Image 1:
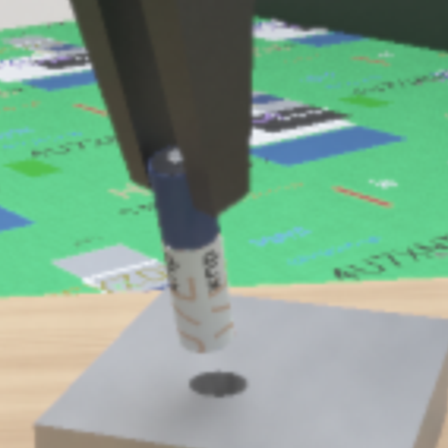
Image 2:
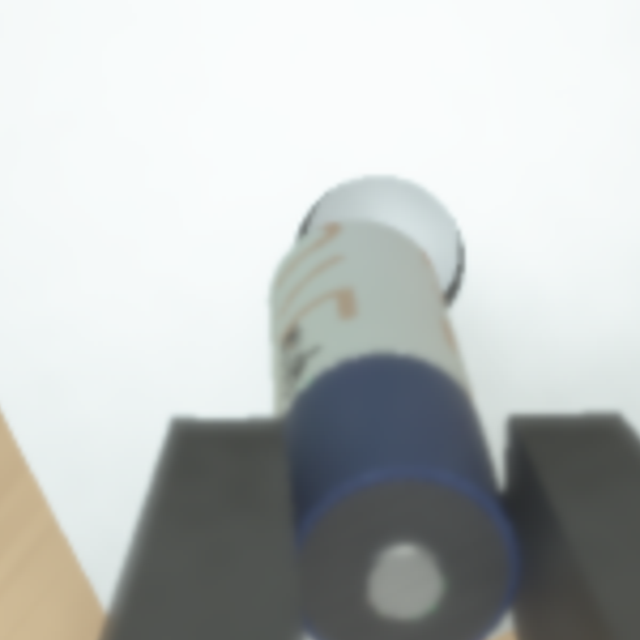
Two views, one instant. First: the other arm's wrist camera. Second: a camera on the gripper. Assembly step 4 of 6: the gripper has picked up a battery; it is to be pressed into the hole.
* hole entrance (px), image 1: (218, 383)
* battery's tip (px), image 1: (206, 336)
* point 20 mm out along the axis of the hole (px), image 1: (219, 311)
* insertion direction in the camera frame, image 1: [0.02, 0.86, 0.51]
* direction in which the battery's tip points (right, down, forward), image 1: [0.16, 0.70, 0.70]
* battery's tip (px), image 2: (354, 300)
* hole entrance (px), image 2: (378, 260)
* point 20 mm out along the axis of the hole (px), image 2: (374, 273)
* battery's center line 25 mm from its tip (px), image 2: (375, 417)
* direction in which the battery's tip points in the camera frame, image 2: [0.00, -0.19, 0.98]
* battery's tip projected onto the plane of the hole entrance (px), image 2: (358, 289)
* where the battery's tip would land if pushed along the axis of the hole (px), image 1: (206, 384)
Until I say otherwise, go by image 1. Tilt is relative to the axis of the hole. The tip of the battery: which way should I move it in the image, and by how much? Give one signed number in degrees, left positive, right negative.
7°
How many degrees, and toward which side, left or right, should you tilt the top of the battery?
7 degrees, right
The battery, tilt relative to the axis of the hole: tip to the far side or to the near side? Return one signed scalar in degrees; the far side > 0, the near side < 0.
+15
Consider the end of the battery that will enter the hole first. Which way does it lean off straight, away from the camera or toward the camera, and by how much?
Away from the camera, 15°
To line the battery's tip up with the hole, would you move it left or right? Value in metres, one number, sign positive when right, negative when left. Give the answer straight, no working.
+0.003
